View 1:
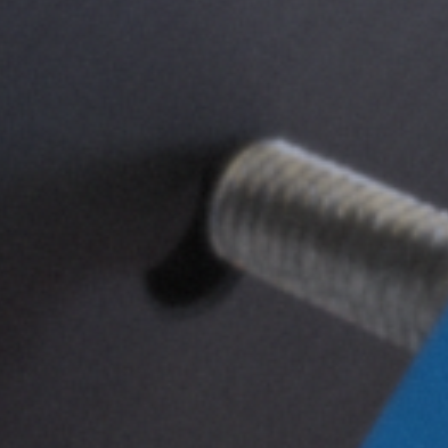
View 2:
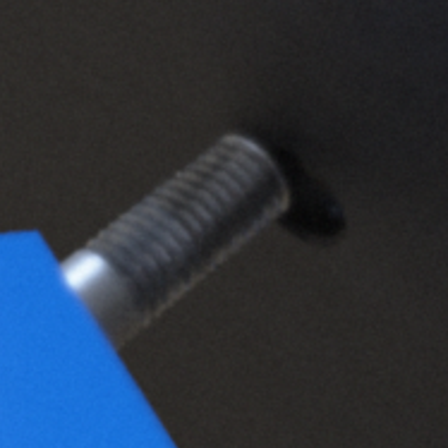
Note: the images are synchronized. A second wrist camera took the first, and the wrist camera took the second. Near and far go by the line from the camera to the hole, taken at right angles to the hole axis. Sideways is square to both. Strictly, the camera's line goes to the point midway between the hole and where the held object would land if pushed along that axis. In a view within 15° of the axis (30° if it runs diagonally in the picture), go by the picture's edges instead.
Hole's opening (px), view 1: [205, 243]
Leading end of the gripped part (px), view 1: [250, 198]
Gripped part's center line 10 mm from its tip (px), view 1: [373, 255]
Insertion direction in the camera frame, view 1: [-0.76, -0.25, 0.61]
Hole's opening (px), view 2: [295, 196]
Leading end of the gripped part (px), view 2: [255, 172]
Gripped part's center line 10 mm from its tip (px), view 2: [172, 238]
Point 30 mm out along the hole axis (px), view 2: [43, 429]
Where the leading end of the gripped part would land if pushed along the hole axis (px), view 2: [258, 169]
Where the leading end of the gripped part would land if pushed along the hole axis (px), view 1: [246, 196]

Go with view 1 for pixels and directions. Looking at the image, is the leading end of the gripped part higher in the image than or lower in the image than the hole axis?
Higher

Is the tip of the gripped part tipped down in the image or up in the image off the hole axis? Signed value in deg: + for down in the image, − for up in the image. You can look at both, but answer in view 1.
3

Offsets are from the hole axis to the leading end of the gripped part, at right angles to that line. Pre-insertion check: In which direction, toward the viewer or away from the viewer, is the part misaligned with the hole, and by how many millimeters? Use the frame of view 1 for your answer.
Away from the viewer, 1.3 mm

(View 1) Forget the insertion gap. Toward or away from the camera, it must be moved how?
Toward the camera

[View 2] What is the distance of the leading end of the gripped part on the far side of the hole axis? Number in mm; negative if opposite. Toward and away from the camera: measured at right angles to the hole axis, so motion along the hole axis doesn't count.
1.3
